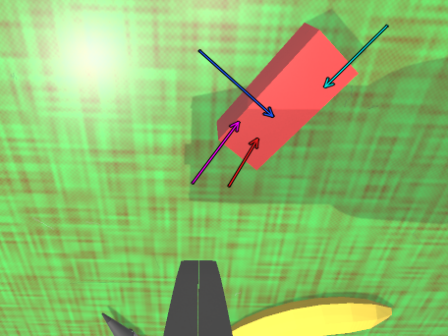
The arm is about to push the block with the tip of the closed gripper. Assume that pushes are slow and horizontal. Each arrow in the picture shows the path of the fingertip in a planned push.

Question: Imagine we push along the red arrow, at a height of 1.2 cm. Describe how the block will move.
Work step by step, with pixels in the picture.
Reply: The push goes from [229, 185] to [257, 139].
In the picture, it goes mostly up.
The center of mass is at [279, 100].
The push's line passes through the center of mass.
Pushing up, through the center of mass, slides it with almost no turn.
Answer: It slides along with almost no turn.
